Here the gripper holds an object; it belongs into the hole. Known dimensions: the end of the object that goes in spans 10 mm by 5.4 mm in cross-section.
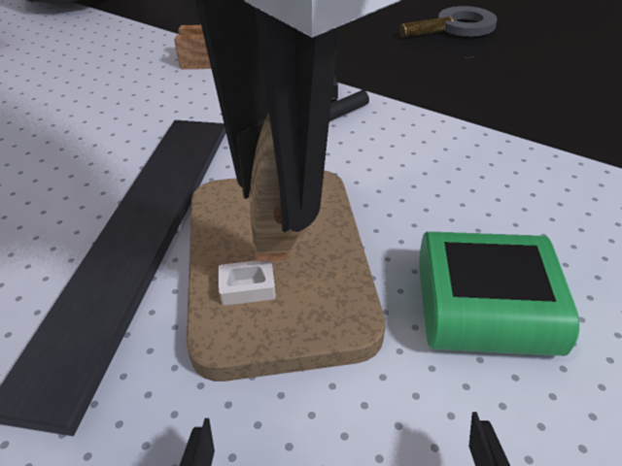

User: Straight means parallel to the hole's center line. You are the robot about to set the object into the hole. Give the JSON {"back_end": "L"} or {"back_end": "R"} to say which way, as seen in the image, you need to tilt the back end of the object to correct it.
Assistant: {"back_end": "L"}
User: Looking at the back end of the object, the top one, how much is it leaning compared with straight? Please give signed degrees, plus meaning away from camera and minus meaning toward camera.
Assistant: -7°
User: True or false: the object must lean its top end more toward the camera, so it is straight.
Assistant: False
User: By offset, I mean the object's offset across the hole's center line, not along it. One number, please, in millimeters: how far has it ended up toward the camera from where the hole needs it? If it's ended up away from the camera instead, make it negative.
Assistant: -4.7 mm
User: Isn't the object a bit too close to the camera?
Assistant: No
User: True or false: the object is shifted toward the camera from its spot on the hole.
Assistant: False
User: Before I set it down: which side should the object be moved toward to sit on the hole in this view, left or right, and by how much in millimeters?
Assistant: Left, 7.9 millimeters
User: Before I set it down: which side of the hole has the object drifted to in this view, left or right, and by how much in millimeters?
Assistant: Right, 7.9 millimeters
